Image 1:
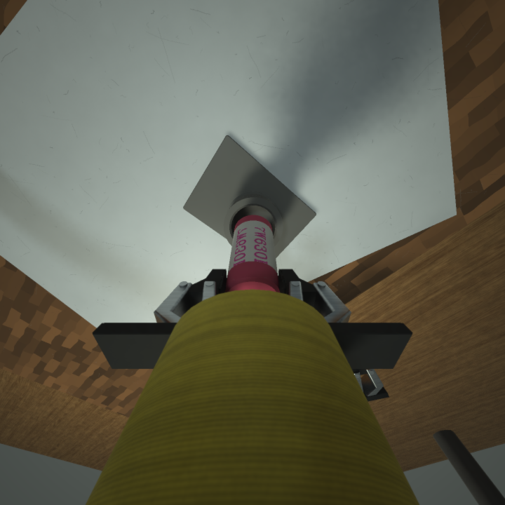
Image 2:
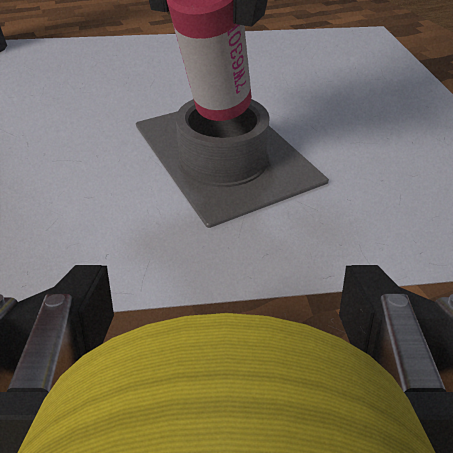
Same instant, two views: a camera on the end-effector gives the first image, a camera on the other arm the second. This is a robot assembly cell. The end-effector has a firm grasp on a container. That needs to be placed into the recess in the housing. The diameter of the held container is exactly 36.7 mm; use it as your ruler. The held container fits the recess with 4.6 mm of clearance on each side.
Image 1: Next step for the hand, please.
Swing the container's tail end 17.9° towards the camera, pivoting on its leading end. Then push it straight in.
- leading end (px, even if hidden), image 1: (253, 230)
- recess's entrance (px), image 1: (253, 228)
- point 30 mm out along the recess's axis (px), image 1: (253, 238)
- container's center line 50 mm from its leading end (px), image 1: (252, 268)
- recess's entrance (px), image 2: (222, 116)
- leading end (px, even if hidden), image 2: (223, 101)
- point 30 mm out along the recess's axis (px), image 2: (222, 72)
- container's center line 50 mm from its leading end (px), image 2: (210, 32)
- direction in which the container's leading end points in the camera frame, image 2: [0.13, 0.47, 0.87]
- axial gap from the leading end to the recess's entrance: 10.4 mm
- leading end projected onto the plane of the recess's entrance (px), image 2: (223, 115)
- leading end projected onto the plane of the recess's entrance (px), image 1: (253, 227)
